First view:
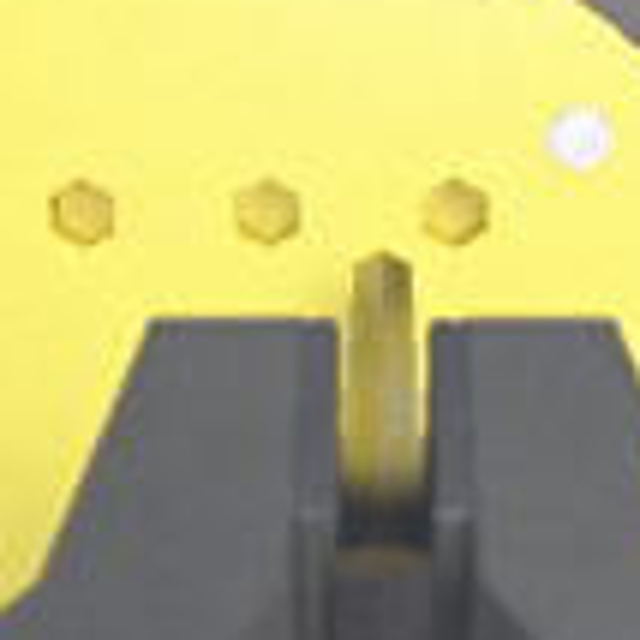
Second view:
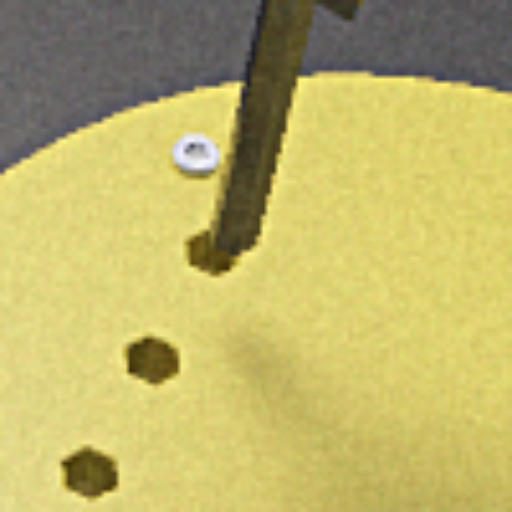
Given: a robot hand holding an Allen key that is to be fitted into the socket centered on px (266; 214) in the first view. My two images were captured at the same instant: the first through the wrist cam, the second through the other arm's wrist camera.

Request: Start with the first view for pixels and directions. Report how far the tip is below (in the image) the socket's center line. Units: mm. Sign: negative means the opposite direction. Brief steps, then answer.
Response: Tip at (382, 279), socket at (266, 214)
Gap along the axis ≈ 10.2 mm
Pushed straight in, it lands at (382, 251)
Its miss has a component of 37.1 px down in the image
Scale that way ≈ 13.37 px/mm
Offset = 37.1 / 13.37 = 2.8 mm
=> 2.8

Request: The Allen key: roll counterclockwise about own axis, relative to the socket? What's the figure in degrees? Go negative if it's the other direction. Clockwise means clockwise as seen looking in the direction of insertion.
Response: 0
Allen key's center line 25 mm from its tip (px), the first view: (382, 366)
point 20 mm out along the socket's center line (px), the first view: (251, 267)
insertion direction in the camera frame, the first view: [0.00, -0.25, 0.97]
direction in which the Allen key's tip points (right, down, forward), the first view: [0.00, -0.25, 0.97]
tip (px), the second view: (233, 238)
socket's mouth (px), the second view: (152, 359)
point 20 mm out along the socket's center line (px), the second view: (181, 228)
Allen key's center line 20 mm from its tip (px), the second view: (265, 98)
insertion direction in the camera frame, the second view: [-0.09, 0.61, 0.79]
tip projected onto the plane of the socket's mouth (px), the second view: (217, 304)

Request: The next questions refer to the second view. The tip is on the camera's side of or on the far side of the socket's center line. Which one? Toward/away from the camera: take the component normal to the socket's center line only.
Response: far side

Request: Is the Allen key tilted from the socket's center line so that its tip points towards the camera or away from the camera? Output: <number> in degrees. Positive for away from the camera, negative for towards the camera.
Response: 0
